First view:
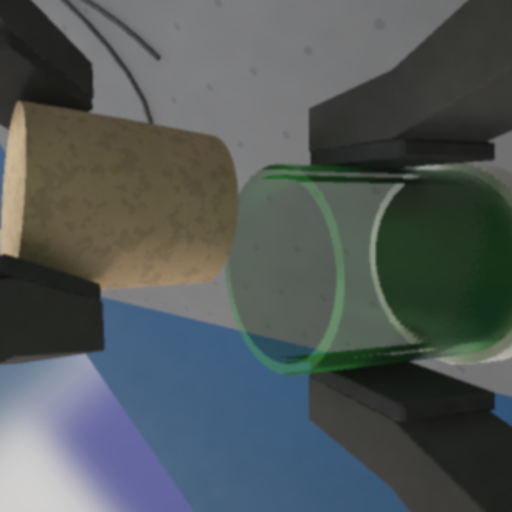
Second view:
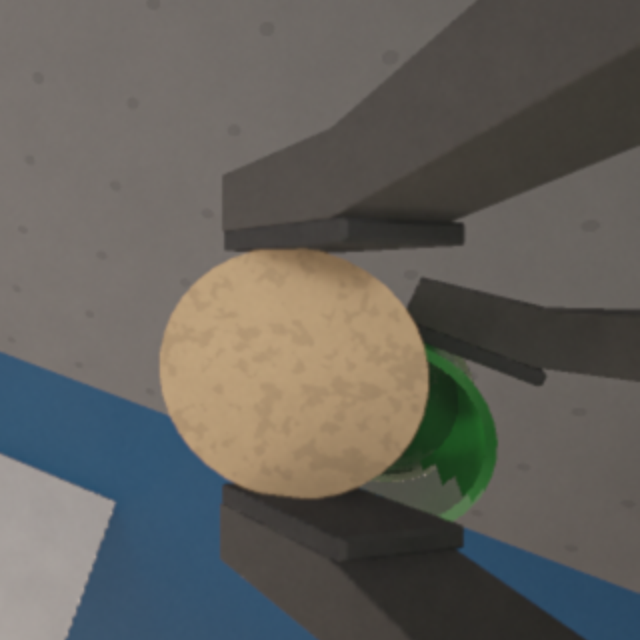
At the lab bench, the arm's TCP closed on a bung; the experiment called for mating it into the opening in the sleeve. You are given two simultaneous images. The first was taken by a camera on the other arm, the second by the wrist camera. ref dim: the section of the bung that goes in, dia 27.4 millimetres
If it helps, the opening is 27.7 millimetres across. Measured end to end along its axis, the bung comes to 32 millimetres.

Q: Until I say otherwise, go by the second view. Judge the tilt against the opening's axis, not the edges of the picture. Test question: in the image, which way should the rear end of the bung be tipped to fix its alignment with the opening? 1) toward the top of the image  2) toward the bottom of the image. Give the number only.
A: 2

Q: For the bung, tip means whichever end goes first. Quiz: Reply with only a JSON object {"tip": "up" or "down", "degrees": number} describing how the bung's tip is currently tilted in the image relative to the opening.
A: {"tip": "down", "degrees": 3}

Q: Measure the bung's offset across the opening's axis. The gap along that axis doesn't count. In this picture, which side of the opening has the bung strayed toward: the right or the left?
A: It has strayed toward the left.

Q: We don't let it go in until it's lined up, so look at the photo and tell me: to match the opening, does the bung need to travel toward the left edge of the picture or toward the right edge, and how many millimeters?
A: Toward the right edge, 11.1 mm

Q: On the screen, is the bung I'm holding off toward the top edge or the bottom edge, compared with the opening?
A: top

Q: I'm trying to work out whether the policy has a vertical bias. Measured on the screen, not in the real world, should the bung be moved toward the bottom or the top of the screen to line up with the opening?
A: Bottom

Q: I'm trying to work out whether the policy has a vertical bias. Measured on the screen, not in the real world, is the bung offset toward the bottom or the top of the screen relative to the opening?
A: Top
